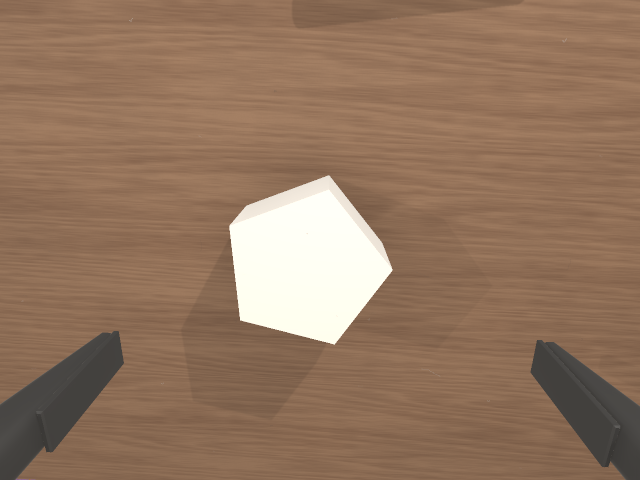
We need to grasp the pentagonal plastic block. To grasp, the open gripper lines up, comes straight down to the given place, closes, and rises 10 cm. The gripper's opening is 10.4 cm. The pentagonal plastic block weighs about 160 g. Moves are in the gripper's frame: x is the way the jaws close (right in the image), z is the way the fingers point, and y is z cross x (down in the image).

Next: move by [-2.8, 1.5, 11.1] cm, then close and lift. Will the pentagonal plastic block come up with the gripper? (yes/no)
no
